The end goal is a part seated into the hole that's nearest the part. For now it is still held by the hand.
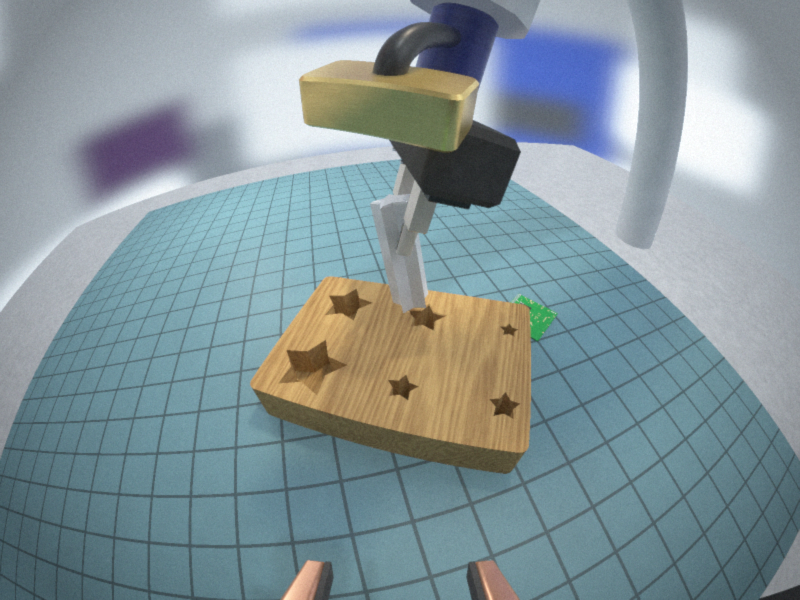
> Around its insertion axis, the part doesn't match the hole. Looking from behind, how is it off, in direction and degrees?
Counter-clockwise by 25°

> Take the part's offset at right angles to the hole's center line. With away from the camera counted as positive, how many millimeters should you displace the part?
-3 mm

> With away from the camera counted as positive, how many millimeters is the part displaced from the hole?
3 mm

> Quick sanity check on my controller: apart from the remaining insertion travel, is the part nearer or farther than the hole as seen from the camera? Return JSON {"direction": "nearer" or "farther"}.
{"direction": "farther"}

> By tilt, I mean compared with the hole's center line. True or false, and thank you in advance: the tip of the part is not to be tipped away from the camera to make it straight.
False

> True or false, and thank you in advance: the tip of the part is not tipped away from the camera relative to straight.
True

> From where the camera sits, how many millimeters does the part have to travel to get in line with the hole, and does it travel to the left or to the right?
11 mm, to the right

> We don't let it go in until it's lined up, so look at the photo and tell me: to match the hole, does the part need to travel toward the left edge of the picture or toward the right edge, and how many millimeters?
Toward the right edge, 11 mm

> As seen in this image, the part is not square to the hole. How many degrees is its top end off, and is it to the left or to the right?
8 degrees, to the left

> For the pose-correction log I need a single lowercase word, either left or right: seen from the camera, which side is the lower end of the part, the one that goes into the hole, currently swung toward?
right
